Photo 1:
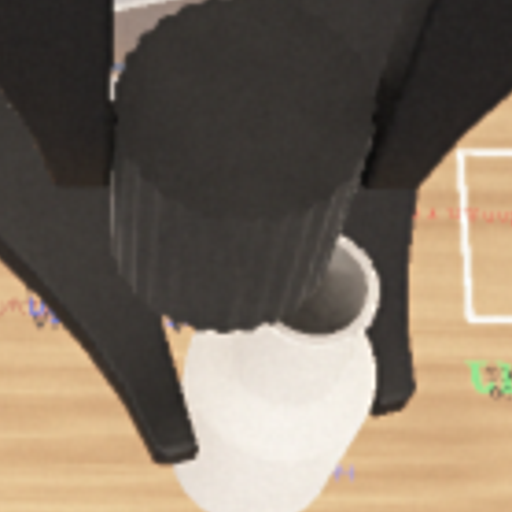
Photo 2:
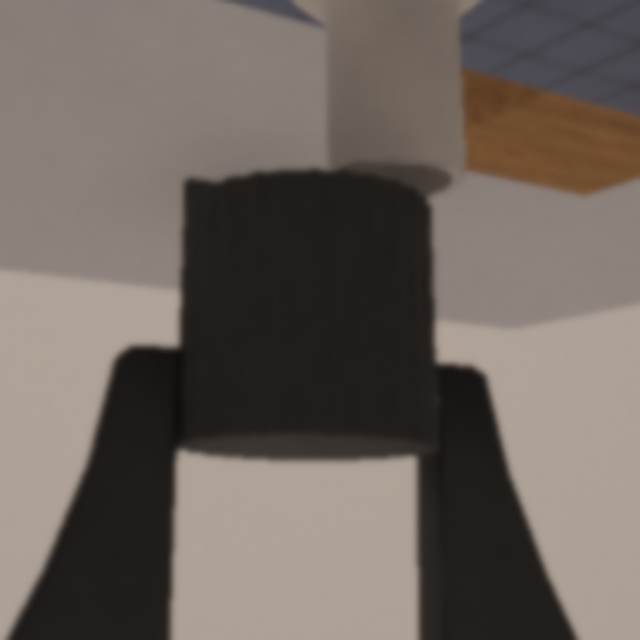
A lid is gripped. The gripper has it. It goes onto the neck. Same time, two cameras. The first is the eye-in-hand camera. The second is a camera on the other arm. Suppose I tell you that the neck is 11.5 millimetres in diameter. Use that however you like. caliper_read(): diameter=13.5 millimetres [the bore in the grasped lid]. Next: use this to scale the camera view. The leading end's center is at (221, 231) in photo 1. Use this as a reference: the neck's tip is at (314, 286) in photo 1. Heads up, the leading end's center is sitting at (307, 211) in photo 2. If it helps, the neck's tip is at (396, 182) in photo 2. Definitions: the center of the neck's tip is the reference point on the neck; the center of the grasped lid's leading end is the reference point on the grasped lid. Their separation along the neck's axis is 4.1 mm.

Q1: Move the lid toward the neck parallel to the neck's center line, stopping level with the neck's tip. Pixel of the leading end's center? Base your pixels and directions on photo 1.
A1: (216, 253)
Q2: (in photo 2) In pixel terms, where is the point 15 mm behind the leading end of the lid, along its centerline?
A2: (306, 403)
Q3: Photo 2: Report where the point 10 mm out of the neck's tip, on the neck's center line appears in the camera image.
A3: (399, 299)
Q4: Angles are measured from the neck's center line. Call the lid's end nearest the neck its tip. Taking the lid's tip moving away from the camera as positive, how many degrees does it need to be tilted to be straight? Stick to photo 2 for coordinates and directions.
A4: -2°
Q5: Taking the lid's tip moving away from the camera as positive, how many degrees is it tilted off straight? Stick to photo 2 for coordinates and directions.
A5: 2°
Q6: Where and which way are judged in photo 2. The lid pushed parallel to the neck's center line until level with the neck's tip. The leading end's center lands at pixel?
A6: (306, 162)
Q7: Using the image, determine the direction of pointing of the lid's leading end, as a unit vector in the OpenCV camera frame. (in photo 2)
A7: [0.01, -0.96, 0.28]
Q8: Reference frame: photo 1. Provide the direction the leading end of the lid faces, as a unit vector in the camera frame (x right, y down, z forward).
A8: [0.01, 0.30, 0.95]
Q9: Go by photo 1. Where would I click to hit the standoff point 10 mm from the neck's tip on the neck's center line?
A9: (336, 232)
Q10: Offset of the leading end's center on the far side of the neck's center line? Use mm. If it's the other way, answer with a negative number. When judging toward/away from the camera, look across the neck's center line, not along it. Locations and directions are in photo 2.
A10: -5.7
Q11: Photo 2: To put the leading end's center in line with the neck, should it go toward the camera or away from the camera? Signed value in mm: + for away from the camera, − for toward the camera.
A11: 5.7
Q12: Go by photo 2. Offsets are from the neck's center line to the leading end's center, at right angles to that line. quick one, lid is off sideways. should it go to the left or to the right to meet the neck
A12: to the right
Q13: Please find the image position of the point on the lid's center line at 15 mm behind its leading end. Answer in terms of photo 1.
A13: (239, 131)
